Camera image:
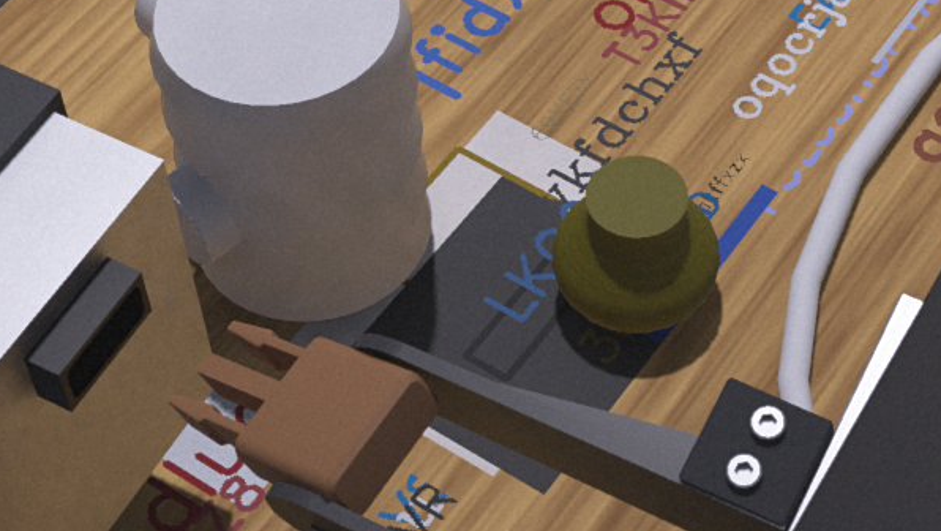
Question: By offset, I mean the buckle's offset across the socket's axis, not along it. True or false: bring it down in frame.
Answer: True
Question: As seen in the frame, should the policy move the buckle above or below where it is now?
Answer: Below
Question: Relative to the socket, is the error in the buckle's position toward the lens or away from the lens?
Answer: Toward the lens
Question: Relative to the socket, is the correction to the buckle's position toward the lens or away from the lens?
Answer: Away from the lens
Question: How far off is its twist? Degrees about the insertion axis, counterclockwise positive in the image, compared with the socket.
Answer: +8.4
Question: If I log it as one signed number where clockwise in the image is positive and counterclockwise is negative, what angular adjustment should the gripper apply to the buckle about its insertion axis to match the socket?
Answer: 8.4°
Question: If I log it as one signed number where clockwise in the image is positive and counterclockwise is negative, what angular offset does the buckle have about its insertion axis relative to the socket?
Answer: -8.4°
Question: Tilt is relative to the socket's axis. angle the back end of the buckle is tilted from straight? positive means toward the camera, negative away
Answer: +26.6°
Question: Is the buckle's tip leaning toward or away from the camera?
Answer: It's leaning away from the camera.
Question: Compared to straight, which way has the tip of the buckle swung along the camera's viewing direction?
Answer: Away from the camera
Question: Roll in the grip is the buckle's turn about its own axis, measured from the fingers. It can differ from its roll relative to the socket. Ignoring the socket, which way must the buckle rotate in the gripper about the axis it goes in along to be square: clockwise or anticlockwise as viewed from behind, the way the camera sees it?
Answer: anticlockwise
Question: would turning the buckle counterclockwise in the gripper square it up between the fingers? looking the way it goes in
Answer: yes
